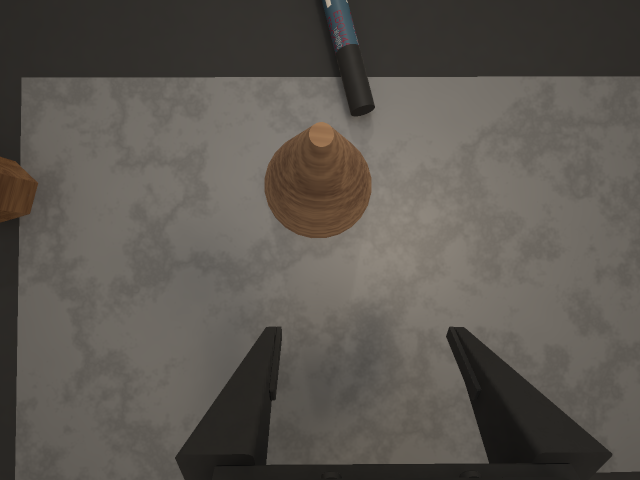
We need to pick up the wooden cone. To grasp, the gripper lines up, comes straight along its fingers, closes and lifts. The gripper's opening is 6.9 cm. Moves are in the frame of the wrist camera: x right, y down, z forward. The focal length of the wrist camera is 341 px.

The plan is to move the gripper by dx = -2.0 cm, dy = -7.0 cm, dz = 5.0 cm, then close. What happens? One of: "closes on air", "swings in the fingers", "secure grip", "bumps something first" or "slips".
secure grip

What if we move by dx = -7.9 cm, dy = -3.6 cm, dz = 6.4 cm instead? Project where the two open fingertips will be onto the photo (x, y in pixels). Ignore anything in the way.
[163, 242] and [278, 242]

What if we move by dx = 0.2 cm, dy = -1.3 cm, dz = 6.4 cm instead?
[297, 281] and [411, 281]

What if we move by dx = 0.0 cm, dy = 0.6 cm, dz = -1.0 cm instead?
[279, 353] and [457, 353]
